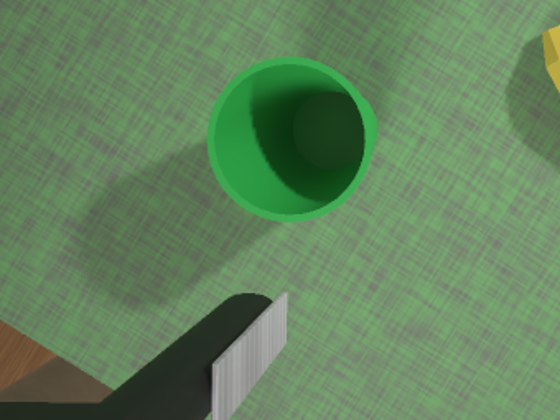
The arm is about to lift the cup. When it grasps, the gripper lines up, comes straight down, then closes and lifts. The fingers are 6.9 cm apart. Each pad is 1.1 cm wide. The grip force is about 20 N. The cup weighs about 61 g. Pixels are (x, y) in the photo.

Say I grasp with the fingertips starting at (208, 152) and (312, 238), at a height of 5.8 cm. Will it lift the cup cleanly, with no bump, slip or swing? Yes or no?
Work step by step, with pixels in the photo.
Way in: clear.
The fingers overlap it by 2.7 cm from their tips.
They meet a corner or a slope.
That's too steep for friction to hold.
Answer: No
